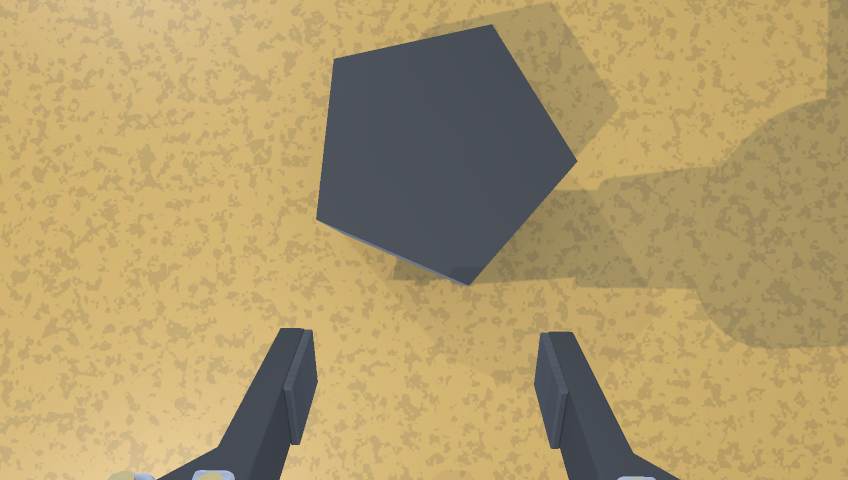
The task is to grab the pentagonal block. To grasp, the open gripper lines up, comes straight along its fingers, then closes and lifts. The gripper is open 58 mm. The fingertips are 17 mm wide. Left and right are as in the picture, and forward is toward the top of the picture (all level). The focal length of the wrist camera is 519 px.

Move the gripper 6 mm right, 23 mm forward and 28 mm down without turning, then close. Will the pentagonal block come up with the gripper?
No

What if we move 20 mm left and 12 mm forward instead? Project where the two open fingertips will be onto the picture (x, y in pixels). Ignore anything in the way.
(239, 309) and (458, 312)

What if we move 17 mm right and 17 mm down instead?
(384, 347) and (581, 349)

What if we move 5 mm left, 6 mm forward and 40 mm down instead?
(327, 320) and (497, 322)

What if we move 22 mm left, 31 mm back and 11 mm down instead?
(244, 460) and (452, 463)
